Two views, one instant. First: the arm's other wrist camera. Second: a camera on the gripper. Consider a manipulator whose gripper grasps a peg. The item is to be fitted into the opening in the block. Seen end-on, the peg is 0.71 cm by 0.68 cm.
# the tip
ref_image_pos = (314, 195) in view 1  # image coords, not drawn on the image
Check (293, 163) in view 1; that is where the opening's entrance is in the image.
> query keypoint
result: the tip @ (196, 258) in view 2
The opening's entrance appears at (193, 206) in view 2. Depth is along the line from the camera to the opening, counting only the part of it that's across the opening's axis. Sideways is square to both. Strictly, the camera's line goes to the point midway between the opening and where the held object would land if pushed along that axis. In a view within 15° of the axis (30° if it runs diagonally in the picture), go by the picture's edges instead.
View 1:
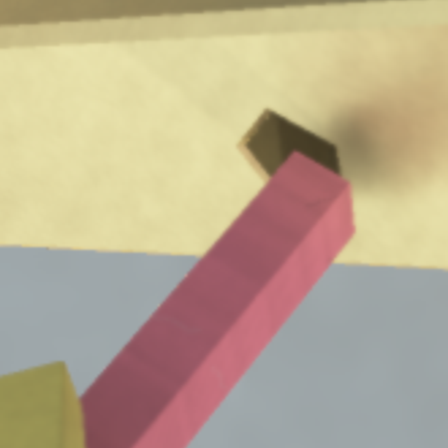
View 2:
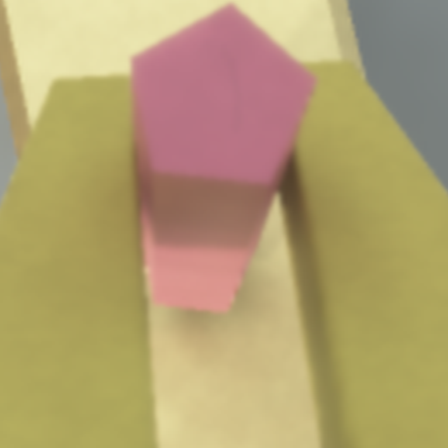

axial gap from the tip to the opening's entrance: 3.0 mm
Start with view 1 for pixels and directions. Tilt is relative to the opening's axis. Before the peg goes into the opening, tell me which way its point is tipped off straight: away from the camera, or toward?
Away
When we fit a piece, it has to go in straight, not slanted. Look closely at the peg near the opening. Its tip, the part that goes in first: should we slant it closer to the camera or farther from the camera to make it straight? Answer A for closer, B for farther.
A
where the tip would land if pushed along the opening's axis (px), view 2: (197, 264)
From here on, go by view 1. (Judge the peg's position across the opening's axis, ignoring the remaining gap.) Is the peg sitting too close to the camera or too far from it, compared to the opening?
Too close
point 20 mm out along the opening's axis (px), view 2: (184, 149)
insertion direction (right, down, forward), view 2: [-0.01, 0.21, 0.98]
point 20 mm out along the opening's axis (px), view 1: (138, 348)
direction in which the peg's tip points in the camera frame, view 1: [0.58, -0.46, 0.67]
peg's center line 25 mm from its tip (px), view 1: (114, 435)
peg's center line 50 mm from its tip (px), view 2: (217, 119)
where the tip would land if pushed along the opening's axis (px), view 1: (335, 169)
